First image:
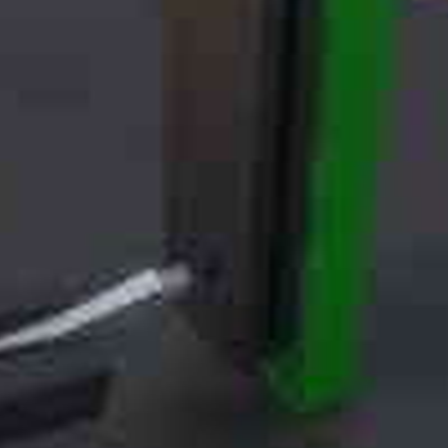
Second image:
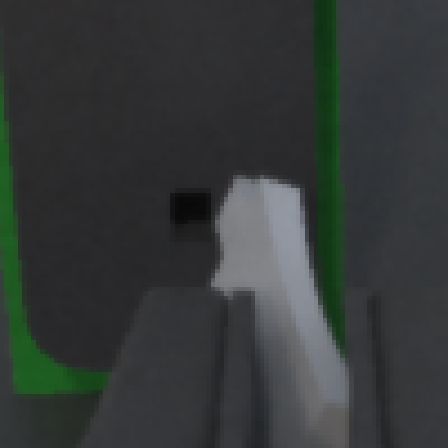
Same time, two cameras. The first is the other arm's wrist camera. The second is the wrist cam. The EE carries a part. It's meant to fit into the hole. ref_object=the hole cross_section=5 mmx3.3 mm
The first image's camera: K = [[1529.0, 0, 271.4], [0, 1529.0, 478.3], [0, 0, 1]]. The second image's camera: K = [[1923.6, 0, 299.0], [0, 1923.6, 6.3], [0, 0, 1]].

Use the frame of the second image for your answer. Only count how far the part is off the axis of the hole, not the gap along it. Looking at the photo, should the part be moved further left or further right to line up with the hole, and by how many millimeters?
Further left, 4.1 mm
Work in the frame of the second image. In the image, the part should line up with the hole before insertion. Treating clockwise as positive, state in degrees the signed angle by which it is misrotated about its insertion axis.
+25°
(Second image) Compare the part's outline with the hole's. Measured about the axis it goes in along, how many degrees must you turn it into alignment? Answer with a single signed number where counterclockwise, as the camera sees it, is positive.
+25 degrees
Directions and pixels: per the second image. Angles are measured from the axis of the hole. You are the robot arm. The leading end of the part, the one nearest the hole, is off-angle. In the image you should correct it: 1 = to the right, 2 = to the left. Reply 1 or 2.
1
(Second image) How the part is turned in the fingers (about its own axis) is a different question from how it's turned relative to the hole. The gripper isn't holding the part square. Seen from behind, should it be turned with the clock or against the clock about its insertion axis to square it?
It should be turned against the clock.
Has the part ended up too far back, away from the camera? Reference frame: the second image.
No
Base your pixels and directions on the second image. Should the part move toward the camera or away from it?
away
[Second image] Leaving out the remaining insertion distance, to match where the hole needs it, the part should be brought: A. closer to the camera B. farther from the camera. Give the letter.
B
